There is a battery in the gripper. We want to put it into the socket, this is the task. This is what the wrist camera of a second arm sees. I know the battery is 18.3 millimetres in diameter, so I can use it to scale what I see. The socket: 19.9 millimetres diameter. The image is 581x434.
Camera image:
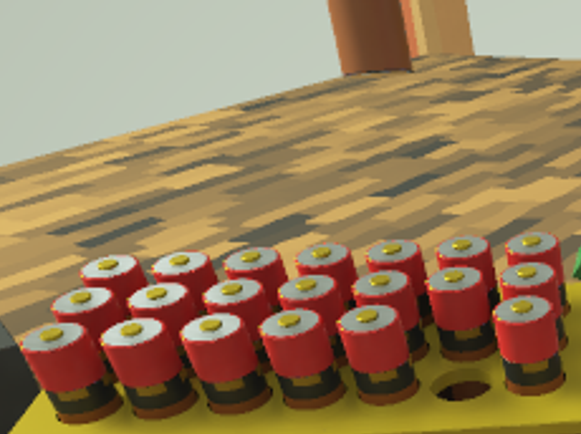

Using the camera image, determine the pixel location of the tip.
[378, 75]
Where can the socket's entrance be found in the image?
[462, 384]
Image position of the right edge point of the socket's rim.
[493, 378]
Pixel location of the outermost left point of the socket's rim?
[431, 389]
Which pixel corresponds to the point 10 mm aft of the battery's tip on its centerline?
[370, 32]
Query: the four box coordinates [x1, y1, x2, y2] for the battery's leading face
[343, 72, 413, 78]
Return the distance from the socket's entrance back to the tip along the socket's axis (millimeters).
90.1
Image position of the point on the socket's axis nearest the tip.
[391, 84]
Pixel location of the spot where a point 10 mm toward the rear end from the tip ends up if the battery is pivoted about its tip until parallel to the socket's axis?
[368, 33]
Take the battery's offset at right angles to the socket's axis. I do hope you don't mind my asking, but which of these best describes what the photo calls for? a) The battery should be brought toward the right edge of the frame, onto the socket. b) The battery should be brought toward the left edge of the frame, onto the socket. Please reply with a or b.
a
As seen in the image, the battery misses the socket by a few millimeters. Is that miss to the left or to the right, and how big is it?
To the left, 2.7 mm
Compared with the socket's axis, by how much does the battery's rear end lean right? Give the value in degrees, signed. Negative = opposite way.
3
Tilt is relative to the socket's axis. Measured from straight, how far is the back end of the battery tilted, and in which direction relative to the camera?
19°, away from the camera
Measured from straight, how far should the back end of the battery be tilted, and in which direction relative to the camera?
19°, toward the camera
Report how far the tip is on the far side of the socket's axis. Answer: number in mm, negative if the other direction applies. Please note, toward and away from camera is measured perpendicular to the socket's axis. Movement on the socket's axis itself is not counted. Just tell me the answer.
8.7
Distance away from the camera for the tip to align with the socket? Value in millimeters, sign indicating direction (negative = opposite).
-8.7
